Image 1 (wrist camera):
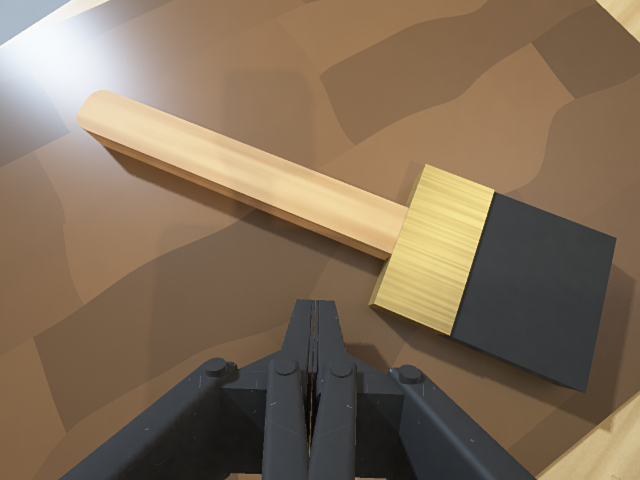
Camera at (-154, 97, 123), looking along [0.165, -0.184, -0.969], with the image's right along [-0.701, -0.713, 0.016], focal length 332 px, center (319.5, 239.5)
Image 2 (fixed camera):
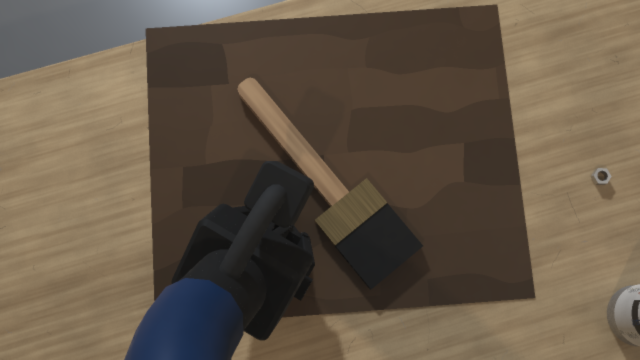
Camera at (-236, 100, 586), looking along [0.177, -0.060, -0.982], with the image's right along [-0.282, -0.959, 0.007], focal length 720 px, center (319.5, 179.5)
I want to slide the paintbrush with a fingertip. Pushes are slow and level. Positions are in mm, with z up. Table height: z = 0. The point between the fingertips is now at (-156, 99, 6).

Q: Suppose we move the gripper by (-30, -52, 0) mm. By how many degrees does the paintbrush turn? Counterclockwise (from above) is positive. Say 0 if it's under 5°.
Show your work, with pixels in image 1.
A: The push goes from (314, 331) to (479, 286).
In image 1, it goes mostly right.
The center of mass is at (387, 231).
The push's line passes below the center of mass.
Pushing right, below the center of mass, turns it counterclockwise.
Answer: 19
